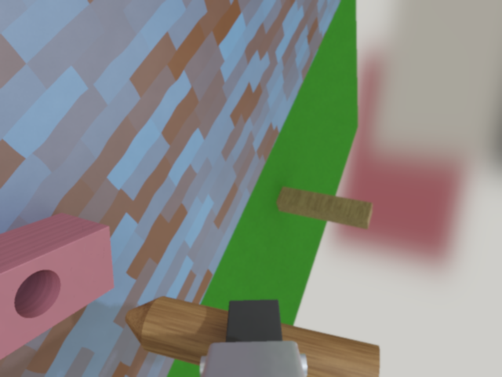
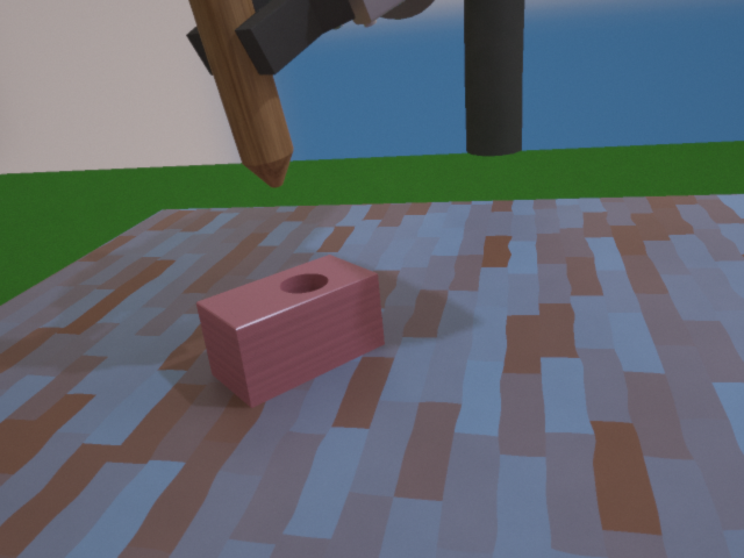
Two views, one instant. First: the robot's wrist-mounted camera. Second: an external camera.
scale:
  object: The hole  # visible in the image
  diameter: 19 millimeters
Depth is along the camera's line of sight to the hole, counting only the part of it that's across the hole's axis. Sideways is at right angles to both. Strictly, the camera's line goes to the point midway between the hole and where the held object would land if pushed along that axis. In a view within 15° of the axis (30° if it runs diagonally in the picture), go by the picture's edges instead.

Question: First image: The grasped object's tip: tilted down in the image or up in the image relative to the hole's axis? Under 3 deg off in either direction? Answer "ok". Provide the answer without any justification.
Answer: Down
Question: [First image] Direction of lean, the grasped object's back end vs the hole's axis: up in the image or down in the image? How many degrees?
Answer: 6.3 deg up
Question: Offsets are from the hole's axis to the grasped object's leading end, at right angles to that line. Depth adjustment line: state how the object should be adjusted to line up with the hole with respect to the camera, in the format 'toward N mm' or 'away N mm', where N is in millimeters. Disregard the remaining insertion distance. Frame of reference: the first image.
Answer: toward 3.3 mm
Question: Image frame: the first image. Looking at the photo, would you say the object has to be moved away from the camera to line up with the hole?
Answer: No
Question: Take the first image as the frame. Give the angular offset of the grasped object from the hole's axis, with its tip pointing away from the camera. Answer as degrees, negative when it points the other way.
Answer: -6.2
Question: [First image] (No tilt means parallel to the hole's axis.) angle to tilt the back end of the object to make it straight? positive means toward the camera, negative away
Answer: +6.2°
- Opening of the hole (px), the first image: (38, 293)
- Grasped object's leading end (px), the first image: (128, 316)
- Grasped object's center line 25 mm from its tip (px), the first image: (192, 332)
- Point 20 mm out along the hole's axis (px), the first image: (75, 308)
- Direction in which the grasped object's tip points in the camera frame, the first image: [-0.96, -0.14, 0.25]
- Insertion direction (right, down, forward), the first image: [-0.91, -0.18, 0.39]
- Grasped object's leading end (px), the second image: (276, 185)
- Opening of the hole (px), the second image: (304, 283)
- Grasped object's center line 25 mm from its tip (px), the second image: (256, 117)
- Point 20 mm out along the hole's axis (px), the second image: (296, 234)
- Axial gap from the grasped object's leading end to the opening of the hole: 40.5 mm
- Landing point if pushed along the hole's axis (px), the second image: (292, 288)
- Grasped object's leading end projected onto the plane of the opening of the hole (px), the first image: (51, 285)
